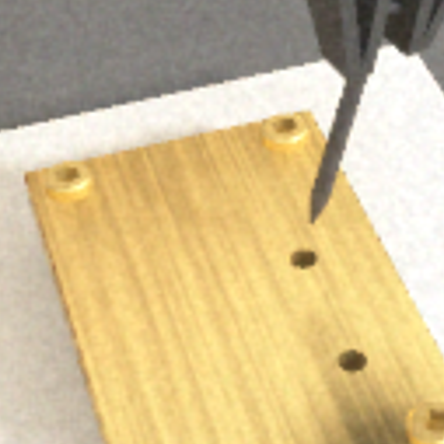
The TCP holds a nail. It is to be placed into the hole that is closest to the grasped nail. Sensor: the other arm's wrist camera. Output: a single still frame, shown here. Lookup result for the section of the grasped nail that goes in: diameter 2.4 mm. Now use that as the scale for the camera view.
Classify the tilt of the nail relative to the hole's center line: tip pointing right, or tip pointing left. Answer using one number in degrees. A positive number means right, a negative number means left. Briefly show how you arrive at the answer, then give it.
Tip at [311, 224]
10 mm back along its center line: [333, 154]
If it were straight, that would be at [310, 159]
The difference has a component of 23.4 px right
At about 8.37 px/mm, that's 23.4 / 8.37 = 2.8 mm
Its rear end leans asin(2.8 / 10) = 16° that way, so its tip points left
So: -16
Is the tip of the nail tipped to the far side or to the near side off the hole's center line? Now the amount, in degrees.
10° to the near side
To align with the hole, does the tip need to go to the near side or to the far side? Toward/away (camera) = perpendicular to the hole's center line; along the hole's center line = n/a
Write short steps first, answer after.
Tip at [311, 224], hole at [303, 258]
Gap along the axis ≈ 7.2 mm
Pushed straight in, it lands at [312, 267]
Its miss has a component of 9.1 px to the near side
Scale that way ≈ 5.23 px/mm
Offset = 9.1 / 5.23 = 1.7 mm
So: Far side
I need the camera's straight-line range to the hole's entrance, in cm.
19.4 cm
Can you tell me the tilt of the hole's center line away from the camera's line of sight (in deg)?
48
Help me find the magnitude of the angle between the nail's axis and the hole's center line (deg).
19
